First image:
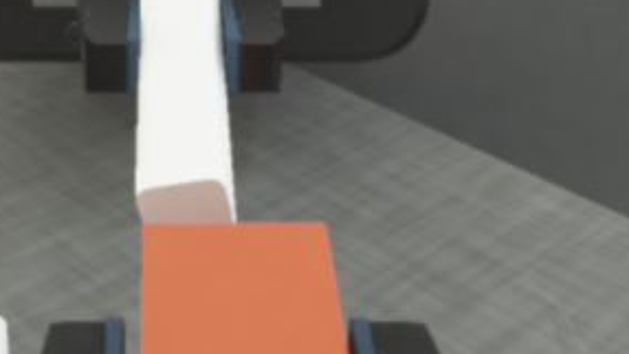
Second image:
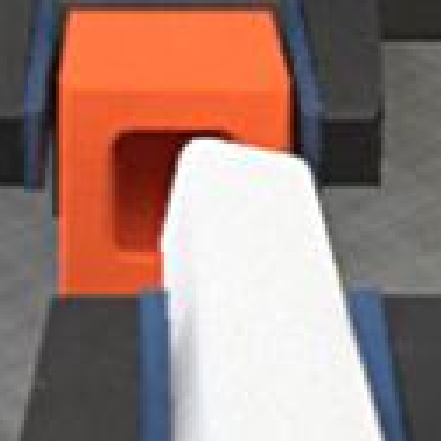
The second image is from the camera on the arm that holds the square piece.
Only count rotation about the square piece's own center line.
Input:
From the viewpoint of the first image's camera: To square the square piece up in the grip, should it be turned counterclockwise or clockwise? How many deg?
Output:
clockwise, 12°
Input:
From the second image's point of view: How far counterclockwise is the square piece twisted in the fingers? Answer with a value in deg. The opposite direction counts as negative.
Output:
-12
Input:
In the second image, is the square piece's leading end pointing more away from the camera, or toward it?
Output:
away
